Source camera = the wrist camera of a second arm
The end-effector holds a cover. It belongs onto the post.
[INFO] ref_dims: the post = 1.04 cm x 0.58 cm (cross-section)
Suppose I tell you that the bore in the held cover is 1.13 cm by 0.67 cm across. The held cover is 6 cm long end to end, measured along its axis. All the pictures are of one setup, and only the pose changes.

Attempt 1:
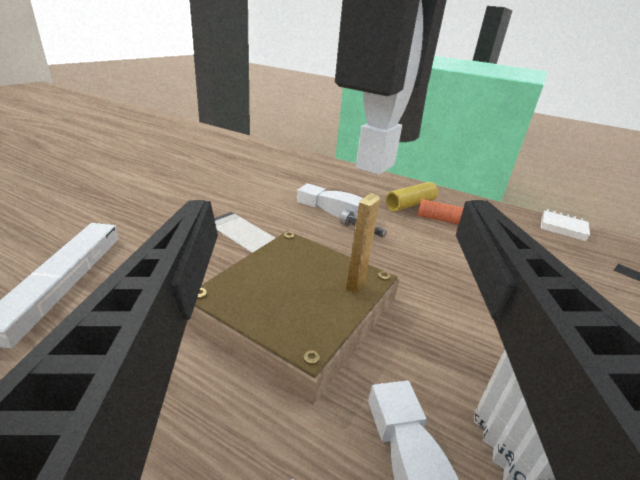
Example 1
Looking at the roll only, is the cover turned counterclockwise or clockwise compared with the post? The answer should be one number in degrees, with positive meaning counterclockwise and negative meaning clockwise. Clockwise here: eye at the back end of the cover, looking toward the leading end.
0.0

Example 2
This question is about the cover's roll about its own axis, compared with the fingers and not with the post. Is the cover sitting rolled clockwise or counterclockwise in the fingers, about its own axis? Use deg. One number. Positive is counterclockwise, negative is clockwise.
0.0

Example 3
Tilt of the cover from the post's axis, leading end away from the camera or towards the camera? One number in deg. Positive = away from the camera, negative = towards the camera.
0.0

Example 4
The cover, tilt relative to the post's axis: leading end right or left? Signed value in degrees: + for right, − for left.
0.0

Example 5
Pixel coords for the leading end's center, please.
[375, 166]

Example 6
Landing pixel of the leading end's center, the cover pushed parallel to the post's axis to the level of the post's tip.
[370, 196]

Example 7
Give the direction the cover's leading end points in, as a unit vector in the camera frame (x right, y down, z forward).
[-0.08, 0.85, 0.52]

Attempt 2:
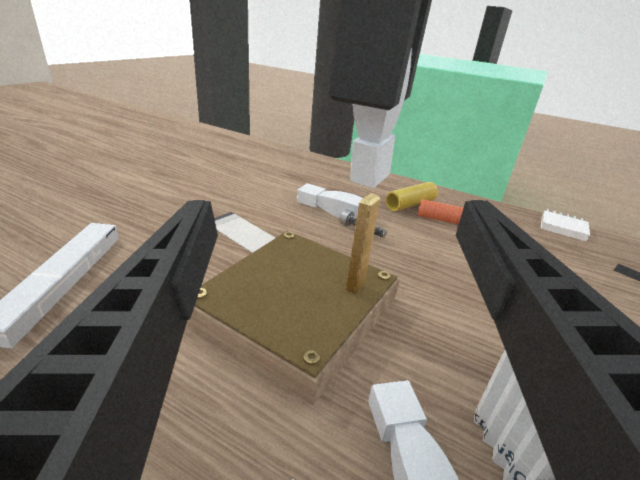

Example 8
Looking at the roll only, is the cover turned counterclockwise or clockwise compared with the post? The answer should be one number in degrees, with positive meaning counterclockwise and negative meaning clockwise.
0.0

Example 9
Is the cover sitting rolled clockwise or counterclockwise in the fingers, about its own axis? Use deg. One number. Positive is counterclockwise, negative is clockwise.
-13.6

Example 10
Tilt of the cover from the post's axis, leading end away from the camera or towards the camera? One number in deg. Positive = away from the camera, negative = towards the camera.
+4.9

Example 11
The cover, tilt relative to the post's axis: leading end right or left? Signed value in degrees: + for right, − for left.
+2.5

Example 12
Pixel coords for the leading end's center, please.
[370, 177]

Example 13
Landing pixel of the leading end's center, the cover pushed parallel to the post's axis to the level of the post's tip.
[366, 200]

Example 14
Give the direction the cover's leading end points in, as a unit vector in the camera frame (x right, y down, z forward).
[-0.02, 0.81, 0.59]

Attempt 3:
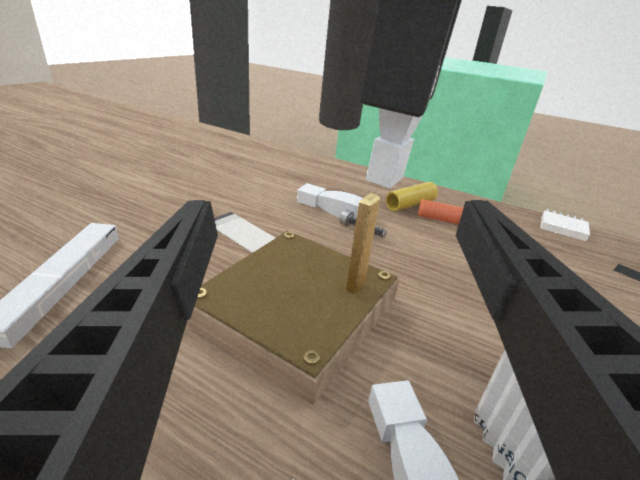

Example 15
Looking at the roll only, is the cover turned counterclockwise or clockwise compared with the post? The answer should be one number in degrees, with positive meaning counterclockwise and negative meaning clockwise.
+2.3

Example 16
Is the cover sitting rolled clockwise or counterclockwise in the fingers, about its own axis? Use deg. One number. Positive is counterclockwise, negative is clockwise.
-11.4

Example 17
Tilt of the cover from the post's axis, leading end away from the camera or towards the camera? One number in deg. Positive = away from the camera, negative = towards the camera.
+1.3

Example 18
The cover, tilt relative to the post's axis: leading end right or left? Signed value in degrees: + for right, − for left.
-3.8

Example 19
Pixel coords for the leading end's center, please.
[384, 178]

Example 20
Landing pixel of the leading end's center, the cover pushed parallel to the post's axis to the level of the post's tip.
[380, 200]

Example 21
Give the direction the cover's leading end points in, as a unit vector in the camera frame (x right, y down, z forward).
[-0.14, 0.82, 0.55]

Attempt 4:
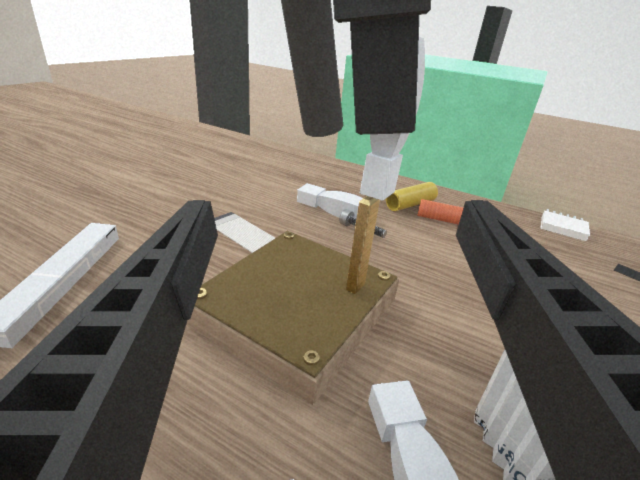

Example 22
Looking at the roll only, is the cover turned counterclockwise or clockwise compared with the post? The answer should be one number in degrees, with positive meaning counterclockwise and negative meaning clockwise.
+3.8

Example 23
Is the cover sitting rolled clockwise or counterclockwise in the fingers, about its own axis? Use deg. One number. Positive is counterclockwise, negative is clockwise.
-18.0

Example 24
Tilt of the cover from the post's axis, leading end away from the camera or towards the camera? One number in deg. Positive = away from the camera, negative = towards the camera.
-5.4

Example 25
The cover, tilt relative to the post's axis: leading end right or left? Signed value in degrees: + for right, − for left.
-1.8

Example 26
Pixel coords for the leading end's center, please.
[377, 192]

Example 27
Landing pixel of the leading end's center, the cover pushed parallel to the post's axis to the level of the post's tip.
[376, 195]

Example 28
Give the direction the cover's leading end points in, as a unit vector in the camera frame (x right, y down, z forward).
[-0.13, 0.89, 0.44]

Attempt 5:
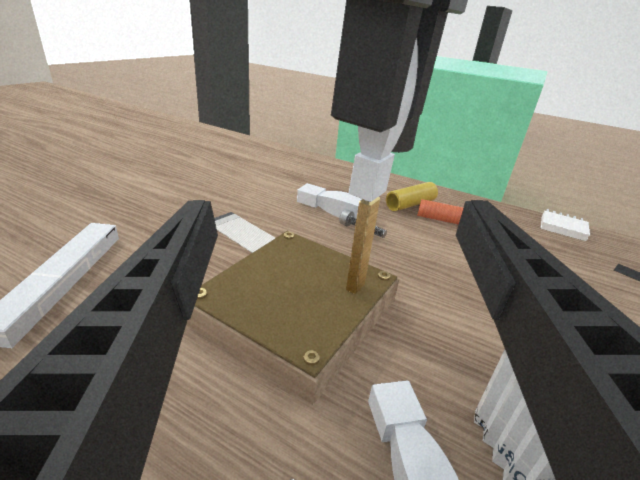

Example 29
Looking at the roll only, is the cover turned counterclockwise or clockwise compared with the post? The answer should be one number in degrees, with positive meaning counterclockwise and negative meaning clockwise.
0.0

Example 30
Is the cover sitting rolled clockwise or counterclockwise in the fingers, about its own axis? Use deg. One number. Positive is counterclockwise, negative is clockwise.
0.0

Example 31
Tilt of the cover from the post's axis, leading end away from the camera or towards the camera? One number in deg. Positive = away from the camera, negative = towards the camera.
+0.2

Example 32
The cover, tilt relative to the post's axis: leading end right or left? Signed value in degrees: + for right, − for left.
-2.3

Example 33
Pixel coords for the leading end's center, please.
[367, 192]

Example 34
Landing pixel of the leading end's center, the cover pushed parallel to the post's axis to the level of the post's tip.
[366, 197]

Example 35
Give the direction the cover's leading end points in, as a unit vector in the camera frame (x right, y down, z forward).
[-0.12, 0.84, 0.53]

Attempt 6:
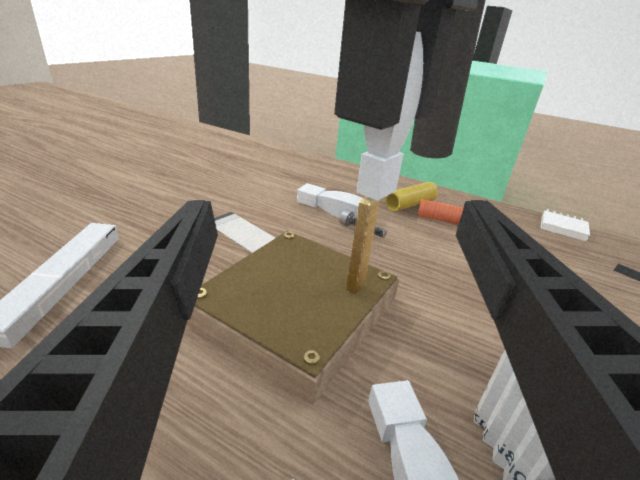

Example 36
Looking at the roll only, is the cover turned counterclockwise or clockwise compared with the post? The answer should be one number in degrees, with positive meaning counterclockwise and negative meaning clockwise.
-7.3

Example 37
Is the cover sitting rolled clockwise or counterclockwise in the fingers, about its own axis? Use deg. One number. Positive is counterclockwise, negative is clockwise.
0.0

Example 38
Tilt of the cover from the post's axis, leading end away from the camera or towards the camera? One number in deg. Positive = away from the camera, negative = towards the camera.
-0.1

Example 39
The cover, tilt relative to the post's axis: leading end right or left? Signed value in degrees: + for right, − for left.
+0.2

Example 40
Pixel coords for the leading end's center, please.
[376, 191]

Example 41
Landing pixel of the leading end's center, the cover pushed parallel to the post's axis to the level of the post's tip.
[375, 197]

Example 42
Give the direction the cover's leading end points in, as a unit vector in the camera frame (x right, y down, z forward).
[-0.08, 0.85, 0.52]

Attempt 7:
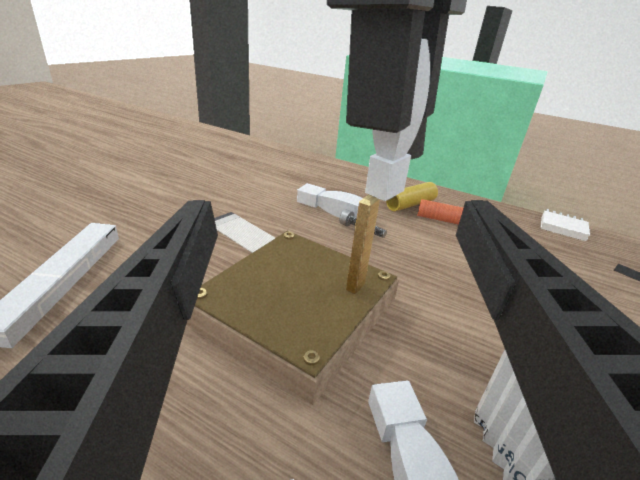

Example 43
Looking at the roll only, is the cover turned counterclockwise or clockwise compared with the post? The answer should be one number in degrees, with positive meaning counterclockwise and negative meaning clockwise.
-9.4

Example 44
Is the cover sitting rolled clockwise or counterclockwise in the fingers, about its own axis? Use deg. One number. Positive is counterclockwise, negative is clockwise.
-10.1

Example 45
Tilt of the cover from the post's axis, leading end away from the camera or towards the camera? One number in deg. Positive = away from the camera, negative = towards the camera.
+1.9

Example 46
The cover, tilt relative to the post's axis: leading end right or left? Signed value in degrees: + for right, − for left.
+0.8

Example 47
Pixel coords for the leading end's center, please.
[384, 192]

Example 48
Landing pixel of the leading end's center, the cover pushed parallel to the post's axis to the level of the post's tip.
[384, 192]

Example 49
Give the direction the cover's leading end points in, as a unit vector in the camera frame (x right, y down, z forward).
[-0.06, 0.83, 0.55]
